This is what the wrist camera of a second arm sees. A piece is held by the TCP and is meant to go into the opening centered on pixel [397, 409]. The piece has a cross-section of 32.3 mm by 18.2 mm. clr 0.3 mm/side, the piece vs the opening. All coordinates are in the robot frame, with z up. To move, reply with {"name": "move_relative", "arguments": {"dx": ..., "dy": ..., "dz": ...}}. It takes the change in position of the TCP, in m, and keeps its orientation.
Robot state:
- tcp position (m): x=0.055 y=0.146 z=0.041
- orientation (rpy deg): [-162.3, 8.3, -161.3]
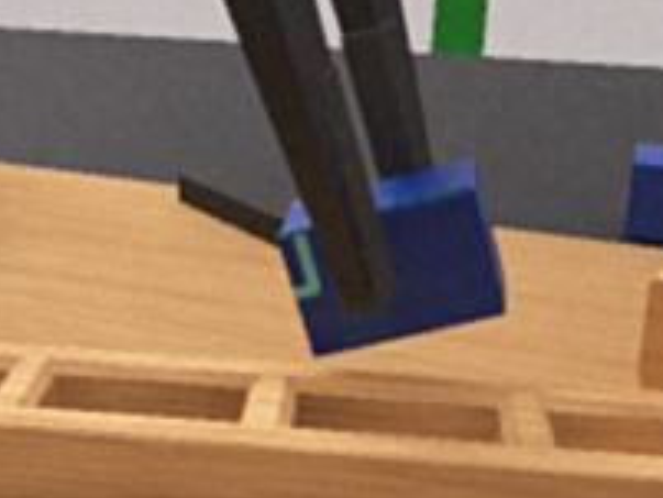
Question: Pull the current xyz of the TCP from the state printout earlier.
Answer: x=0.055 y=0.146 z=0.041

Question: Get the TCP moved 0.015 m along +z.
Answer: {"name": "move_relative", "arguments": {"dx": 0.000, "dy": 0.000, "dz": 0.015}}
